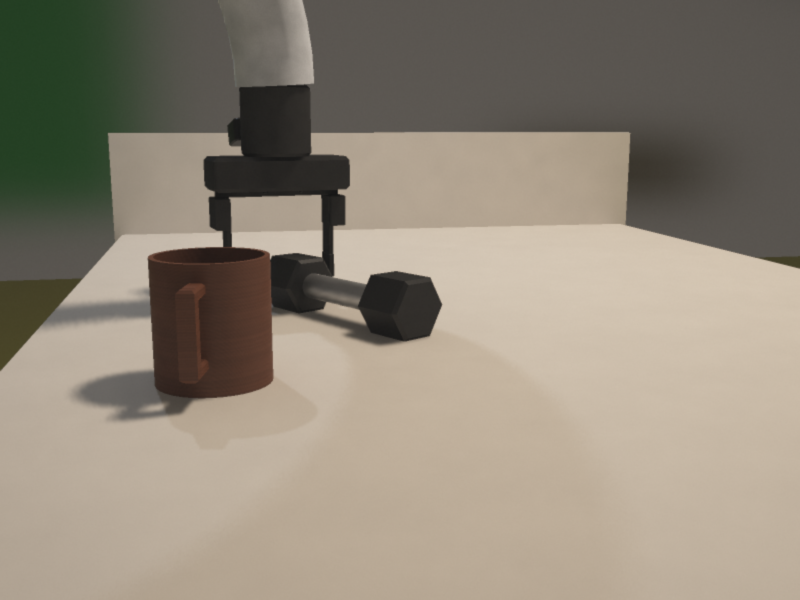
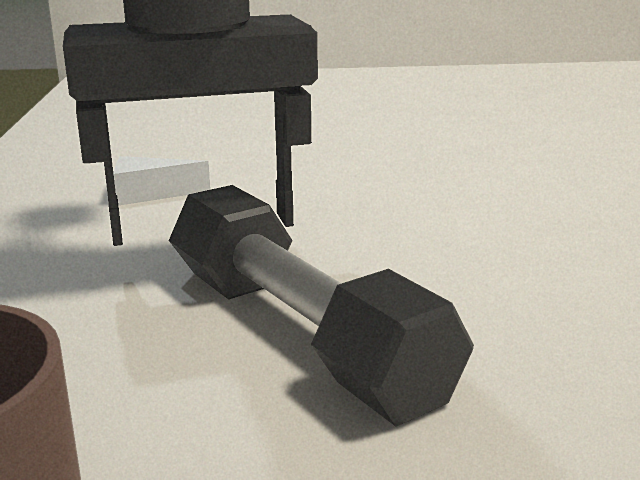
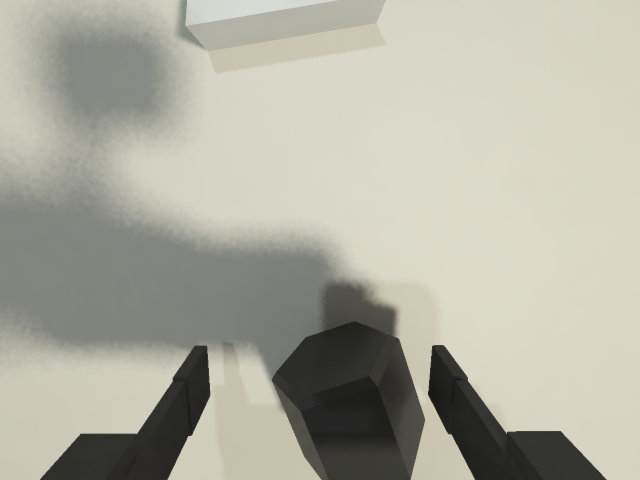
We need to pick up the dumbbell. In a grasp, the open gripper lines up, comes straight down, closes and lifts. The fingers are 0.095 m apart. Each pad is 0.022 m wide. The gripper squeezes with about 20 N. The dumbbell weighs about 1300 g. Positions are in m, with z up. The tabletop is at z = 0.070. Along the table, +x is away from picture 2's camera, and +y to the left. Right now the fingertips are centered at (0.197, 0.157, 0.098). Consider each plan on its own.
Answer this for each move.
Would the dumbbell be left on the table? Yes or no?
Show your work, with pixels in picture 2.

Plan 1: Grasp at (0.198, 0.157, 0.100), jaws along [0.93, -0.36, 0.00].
Open fingertips: (161, 255) and (238, 199)
Their height above the table: 0.030 m
Way in: clear.
The fingers overlap it by 0.021 m from their tips.
They meet a corner or a slope.
That's too steep for friction to hold.
Answer: Yes

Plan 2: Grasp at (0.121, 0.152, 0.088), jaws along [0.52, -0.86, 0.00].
Open fingertips: (106, 324) and (276, 279)
Their height above the table: 0.018 m
Way in: a finger hits the dumbbell at (286, 255).
Answer: Yes
